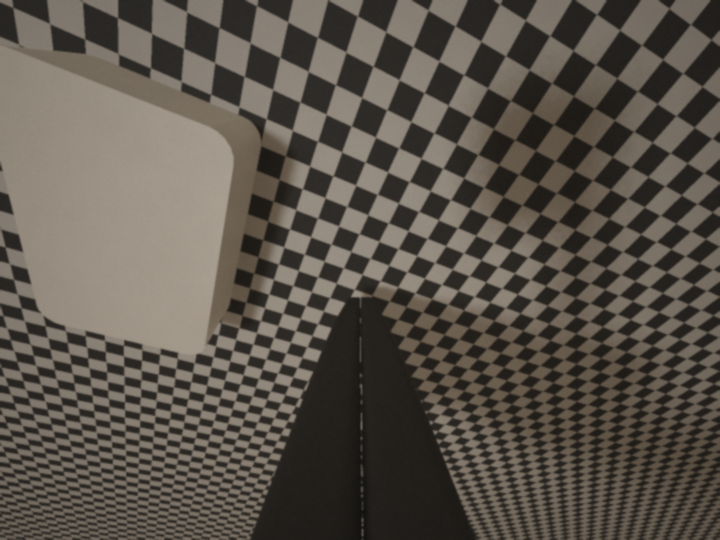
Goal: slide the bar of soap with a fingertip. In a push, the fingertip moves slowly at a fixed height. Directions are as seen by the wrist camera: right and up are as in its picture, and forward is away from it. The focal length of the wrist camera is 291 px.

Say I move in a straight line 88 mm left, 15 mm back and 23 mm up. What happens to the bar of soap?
It slides, and turns clockwise by about 35° (seen from above).

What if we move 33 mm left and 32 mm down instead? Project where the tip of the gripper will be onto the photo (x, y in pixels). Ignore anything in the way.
[278, 382]

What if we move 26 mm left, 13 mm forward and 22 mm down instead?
[302, 348]

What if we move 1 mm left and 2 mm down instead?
[356, 308]

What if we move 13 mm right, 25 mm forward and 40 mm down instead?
[385, 378]
